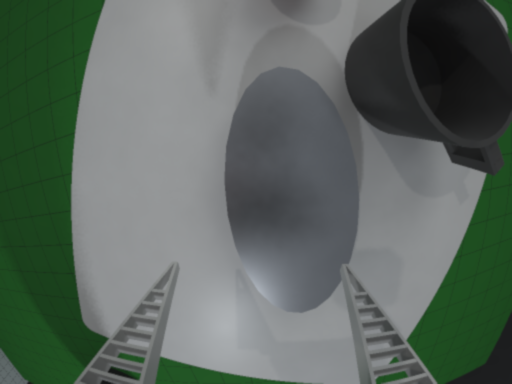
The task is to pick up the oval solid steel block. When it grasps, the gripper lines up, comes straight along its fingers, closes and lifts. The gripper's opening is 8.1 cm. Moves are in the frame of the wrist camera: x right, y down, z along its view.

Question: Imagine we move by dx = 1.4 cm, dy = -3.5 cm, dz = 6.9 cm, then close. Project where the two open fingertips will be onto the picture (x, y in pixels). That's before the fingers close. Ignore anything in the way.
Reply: (223, 194) and (331, 195)

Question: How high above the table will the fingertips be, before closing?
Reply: -0.8 cm

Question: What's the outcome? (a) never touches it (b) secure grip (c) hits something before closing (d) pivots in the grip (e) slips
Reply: c

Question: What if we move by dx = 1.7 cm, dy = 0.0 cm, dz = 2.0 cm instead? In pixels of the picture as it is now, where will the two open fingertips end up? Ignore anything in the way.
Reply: (216, 256) and (356, 256)

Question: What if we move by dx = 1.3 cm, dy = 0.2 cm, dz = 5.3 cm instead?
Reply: (218, 247) and (335, 248)
